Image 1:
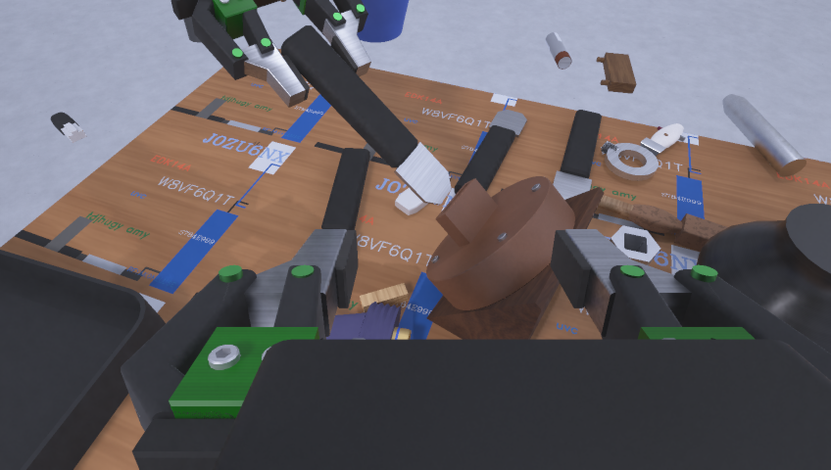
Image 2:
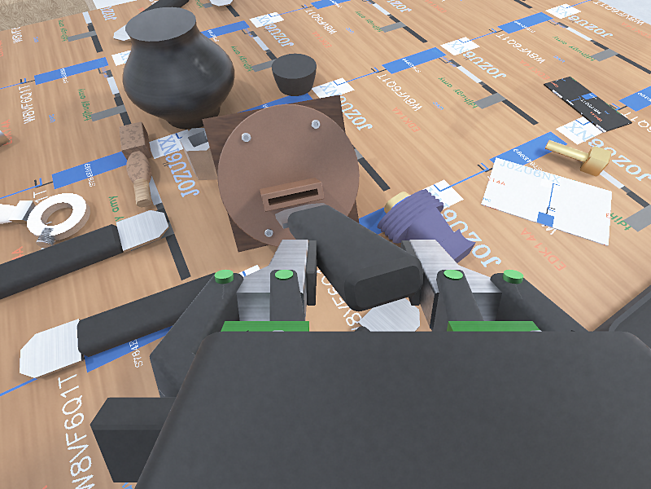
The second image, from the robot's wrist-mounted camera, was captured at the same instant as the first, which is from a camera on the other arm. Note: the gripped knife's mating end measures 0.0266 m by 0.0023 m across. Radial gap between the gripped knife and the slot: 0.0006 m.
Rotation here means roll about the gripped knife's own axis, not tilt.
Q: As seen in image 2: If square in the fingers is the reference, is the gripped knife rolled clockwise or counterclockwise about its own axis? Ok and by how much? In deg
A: Counterclockwise, 10°
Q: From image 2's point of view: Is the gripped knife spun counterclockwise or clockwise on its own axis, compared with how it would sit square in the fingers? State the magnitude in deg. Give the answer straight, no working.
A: Counterclockwise, 10°
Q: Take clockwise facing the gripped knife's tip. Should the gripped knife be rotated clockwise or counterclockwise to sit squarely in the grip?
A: Counterclockwise
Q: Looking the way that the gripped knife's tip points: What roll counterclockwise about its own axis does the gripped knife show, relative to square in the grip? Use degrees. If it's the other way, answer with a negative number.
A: 10
